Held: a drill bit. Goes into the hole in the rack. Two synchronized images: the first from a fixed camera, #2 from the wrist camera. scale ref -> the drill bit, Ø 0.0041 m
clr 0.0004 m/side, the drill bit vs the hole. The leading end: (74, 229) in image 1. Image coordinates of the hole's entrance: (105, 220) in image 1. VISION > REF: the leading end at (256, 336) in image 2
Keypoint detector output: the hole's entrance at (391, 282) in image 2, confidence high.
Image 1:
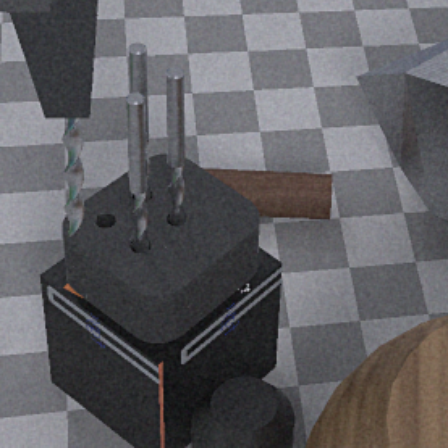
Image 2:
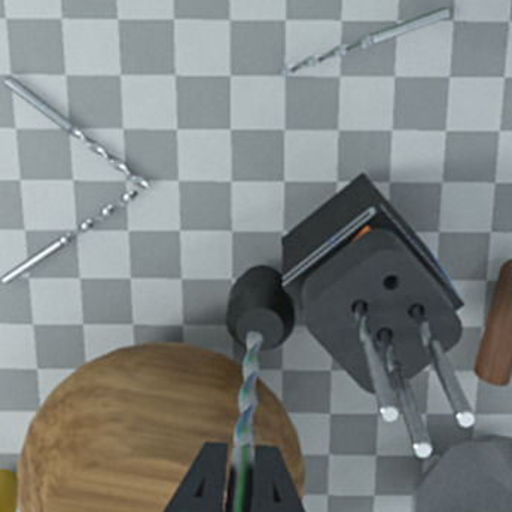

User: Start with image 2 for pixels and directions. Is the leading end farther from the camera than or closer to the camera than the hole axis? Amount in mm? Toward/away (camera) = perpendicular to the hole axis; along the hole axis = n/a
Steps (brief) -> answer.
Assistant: Image 2: leading end at (256, 336), hole at (391, 282)
Image 1: leading end at (74, 229), hole at (105, 220)
Let g be the gap along the axis, d the offset away from image 2's camera, and s the offset to the right in image 2
s ≈ -37.1 mm
In image 2 it looks 0.0 mm out along the axis: 0.46 g + 0.87 d + 0.19 s = 0.0
In image 1 it looks -1.3 mm out along the axis: 0.68 g + 0.13 d + 0.72 s = -1.3
Solving: g = 39.8 mm, d = -13.0 mm
So: 13.0 mm closer
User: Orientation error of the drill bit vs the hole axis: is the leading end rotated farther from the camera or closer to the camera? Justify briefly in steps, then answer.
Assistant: If it were straight, the drill bit would be seen about 30° from end-on
It's seen about 33° from end-on
Its rear end leans 33 - 30 = 3° farther from the camera, so its leading end points closer to the camera
So: closer
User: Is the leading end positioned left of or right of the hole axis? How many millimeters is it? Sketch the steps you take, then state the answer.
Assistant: Leading end at (256, 336), hole at (391, 282)
Gap along the axis ≈ 40.3 mm
Pushed straight in, it lands at (260, 264)
Its miss has a component of 125.6 px left
Scale that way ≈ 3.39 px/mm
Offset = 125.6 / 3.39 = 37.1 mm
So: 37.1 mm left
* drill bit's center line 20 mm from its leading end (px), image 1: (73, 164)
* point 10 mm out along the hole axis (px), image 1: (104, 192)
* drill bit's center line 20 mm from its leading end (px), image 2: (250, 392)
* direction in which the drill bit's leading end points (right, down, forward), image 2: [0.03, -0.26, 0.96]
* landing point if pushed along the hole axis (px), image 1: (84, 348)
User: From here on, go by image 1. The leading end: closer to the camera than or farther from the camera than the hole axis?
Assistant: closer
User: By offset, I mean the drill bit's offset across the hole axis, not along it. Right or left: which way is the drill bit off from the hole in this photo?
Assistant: It's off to the left.
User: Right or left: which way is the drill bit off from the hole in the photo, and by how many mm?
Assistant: Left, 6.9 mm
